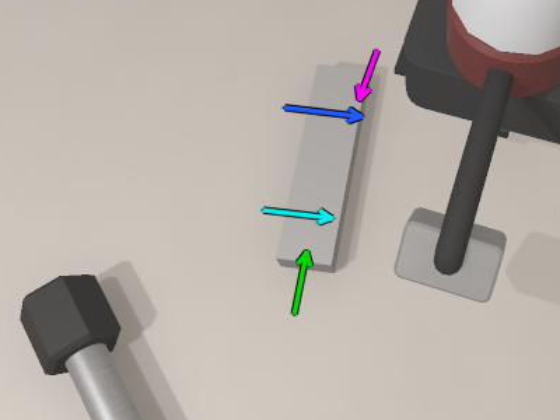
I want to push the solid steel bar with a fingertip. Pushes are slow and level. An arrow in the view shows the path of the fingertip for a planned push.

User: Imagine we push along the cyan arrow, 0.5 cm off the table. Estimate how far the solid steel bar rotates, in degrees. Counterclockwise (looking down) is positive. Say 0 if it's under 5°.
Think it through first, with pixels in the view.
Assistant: The push goes from [264, 210] to [331, 218].
In the view, it goes mostly right.
The center of mass is at [325, 164].
The push's line passes below the center of mass.
Pushing right, below the center of mass, turns it counterclockwise.
Answer: 28
